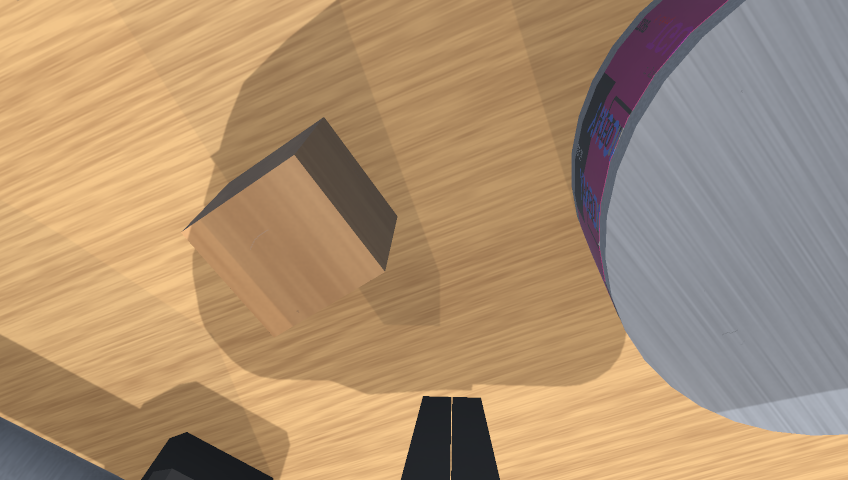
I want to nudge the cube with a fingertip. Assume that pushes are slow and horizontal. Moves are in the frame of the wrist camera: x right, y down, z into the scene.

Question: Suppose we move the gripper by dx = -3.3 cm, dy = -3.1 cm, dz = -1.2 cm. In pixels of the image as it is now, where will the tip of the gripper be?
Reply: [297, 286]

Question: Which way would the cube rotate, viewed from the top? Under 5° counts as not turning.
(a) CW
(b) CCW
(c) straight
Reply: a
